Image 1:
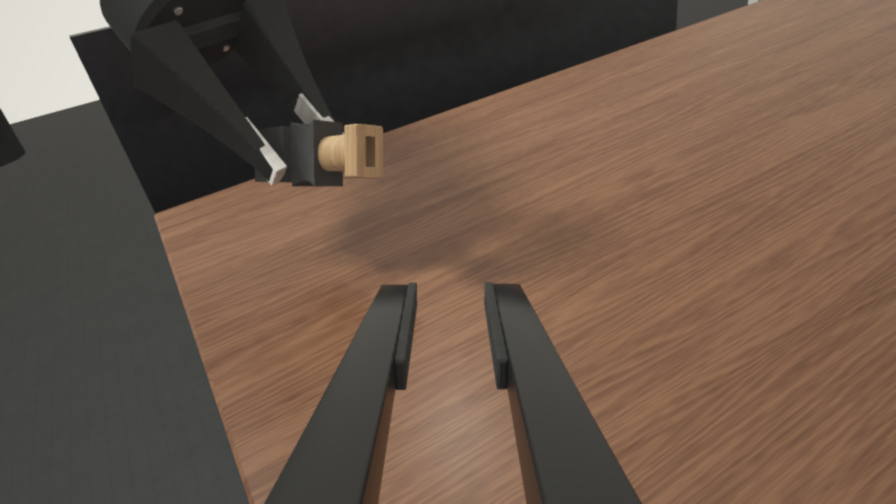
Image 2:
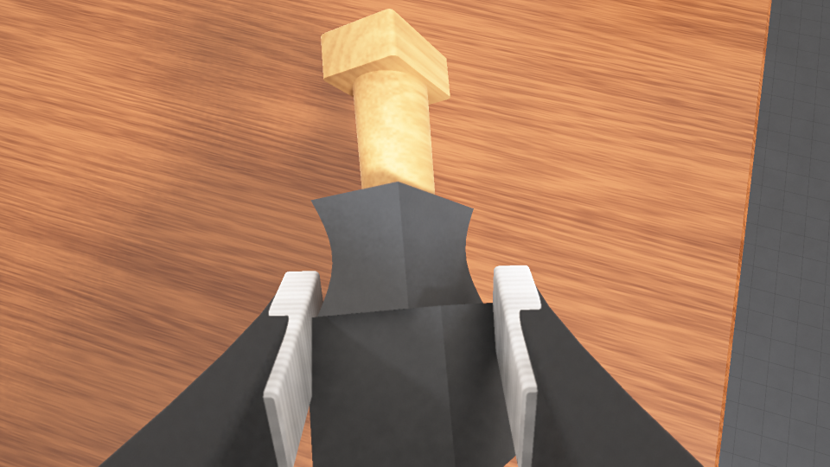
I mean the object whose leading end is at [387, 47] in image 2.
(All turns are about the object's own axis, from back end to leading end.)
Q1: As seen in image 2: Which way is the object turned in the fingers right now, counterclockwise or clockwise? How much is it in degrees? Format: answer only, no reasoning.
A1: counterclockwise, 26 degrees
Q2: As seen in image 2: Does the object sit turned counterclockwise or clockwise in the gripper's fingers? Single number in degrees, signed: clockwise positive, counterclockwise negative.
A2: -26
